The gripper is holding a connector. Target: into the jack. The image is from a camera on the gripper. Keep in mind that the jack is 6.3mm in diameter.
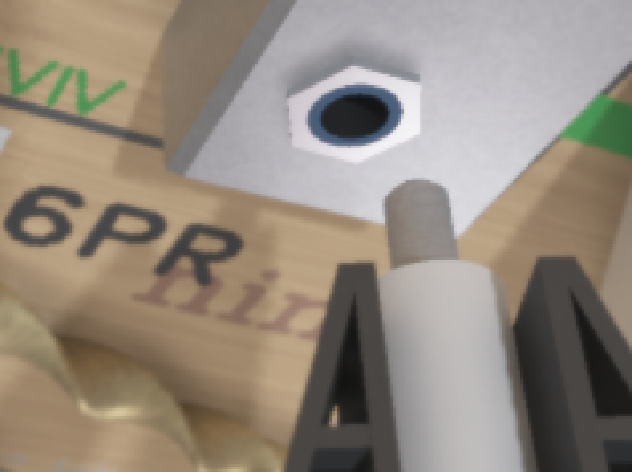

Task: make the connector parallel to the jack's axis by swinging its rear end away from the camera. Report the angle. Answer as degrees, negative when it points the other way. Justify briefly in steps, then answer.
Tip at (414, 193)
20 mm back along its center line: (444, 400)
If it were straight, that would be at (443, 401)
The difference has a component of 0.9 px towards the camera
At about 6.12 px/mm, that's 0.9 / 6.12 = 0.1 mm
Its rear end leans asin(0.1 / 20) = 0° that way
Final answer: 0
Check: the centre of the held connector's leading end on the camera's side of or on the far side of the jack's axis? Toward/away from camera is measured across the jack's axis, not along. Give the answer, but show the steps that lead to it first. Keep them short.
Tip at (414, 193), jack at (354, 116)
Gap along the axis ≈ 11.3 mm
Pushed straight in, it lands at (400, 91)
Its miss has a component of 17.5 px towards the camera
Scale that way ≈ 7.34 px/mm
Offset = 17.5 / 7.34 = 2.4 mm
Final answer: Camera's side
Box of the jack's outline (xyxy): [320, 93, 389, 139]
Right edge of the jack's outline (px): (389, 111)
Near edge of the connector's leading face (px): (413, 179)
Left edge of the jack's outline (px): (320, 121)
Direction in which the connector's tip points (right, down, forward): [-0.02, -0.86, 0.52]
